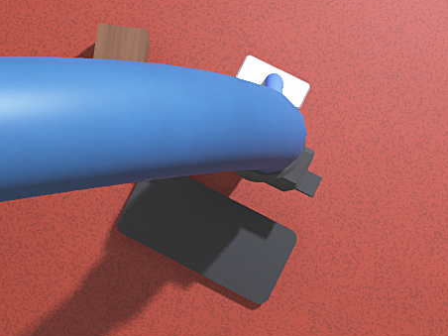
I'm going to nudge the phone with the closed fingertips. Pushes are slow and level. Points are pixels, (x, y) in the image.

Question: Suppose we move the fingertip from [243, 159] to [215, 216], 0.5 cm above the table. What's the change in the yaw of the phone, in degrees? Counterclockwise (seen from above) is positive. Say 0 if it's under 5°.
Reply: 0

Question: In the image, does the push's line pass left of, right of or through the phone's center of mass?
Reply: Through it

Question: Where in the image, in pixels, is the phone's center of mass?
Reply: [206, 231]

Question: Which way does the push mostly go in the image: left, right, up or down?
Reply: down
